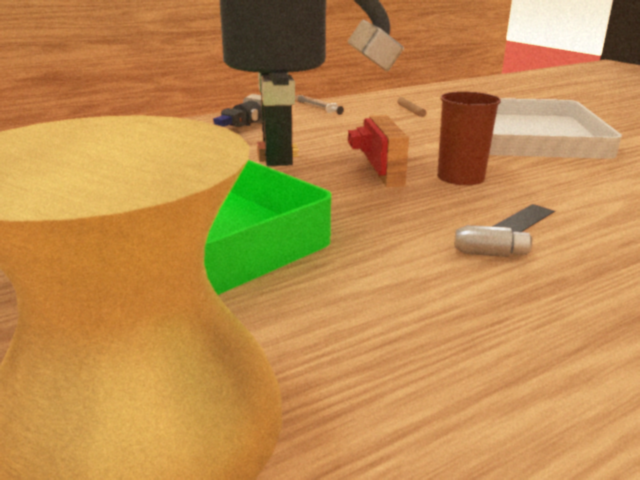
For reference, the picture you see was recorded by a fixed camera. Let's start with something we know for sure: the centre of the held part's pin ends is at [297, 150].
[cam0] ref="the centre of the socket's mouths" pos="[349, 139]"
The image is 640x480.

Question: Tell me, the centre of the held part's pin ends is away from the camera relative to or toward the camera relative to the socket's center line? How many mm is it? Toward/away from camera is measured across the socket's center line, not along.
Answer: Can't tell exactly from this view: probably between 25.0 mm toward and 6.0 mm toward. A closer look or another angle would help.
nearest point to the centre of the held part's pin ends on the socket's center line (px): [295, 141]
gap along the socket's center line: 49.6 mm

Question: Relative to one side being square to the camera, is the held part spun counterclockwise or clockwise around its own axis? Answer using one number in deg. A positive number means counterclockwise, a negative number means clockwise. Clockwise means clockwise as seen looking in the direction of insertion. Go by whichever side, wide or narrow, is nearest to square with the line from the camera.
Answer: -18

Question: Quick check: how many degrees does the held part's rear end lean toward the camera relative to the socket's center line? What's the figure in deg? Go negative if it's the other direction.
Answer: +2
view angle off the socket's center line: 79°
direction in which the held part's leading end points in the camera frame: [0.98, -0.06, 0.17]
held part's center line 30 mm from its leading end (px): [262, 151]
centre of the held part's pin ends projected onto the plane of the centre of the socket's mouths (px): [353, 147]
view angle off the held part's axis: 82°
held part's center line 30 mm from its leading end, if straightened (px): [262, 151]
